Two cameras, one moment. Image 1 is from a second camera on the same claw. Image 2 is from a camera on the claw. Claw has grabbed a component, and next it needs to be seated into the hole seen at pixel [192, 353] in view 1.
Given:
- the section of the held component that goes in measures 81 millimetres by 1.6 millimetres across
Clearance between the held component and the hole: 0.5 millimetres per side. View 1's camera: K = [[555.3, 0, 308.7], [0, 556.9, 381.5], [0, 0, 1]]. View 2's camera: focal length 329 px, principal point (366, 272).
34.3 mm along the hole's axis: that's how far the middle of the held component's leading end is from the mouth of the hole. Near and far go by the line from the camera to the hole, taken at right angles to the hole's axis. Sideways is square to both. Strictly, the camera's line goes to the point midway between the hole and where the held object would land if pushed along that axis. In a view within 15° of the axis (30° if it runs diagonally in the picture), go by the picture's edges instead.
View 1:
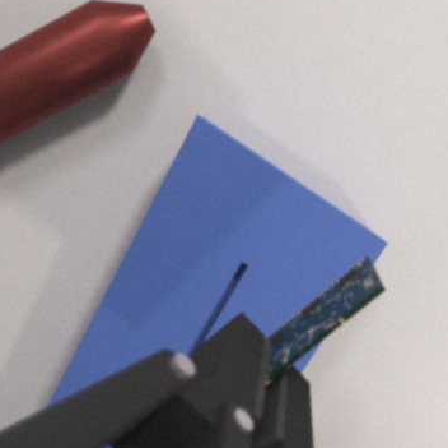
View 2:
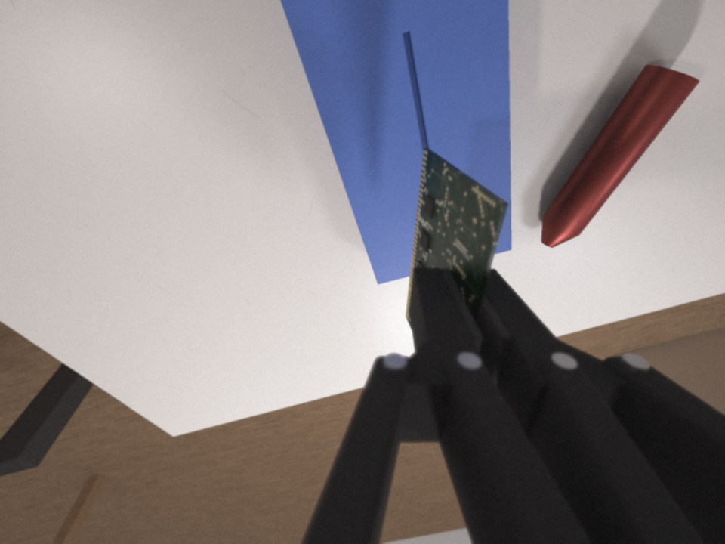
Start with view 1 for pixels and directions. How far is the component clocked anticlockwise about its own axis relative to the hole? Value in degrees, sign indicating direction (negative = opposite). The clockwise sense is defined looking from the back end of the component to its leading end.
-17
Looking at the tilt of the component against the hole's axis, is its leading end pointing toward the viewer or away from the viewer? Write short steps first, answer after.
If it were straight, the component would be seen about 18° from end-on
It's seen about 16° from end-on
Its back end leans 18 - 16 = 2° toward the viewer, so its leading end points away from the viewer
So: Away
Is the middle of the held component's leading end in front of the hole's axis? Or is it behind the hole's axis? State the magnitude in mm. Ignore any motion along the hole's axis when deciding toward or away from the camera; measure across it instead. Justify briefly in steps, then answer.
View 1: leading end at (272, 336), hole at (192, 353)
View 2: leading end at (414, 245), hole at (424, 139)
Let g be the gap along the axis, d the offset away from view 1's camera, and s the offset to the right in view 1
s ≈ 27.3 mm
In view 1 it looks -13.1 mm out along the axis: 0.36 g + 0.92 d - 0.16 s = -13.1
In view 2 it looks 31.8 mm out along the axis: 0.34 g - 0.94 d - 0.05 s = 31.8
Solving: g = 34.3 mm, d = -22.9 mm
So: 22.9 mm in front
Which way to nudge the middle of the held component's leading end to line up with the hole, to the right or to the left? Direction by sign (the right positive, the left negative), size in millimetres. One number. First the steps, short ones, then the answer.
Leading end at (272, 336), hole at (192, 353)
Gap along the axis ≈ 34.3 mm
Pushed straight in, it lands at (269, 308)
Its miss has a component of 70.6 px to the right
Scale that way ≈ 2.58 px/mm
Offset = 70.6 / 2.58 = 27.4 mm
So: -27.4
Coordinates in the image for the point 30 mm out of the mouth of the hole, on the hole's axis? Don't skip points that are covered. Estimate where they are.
(183, 382)
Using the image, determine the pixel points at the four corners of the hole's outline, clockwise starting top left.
(240, 264), (246, 268), (149, 432), (143, 430)
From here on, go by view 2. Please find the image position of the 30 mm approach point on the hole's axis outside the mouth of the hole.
(440, 161)
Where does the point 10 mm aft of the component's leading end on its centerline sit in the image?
(422, 256)
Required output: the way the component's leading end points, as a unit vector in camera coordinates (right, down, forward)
[-0.19, -0.55, 0.82]
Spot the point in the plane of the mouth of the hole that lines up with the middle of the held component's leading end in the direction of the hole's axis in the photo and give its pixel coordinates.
(402, 209)
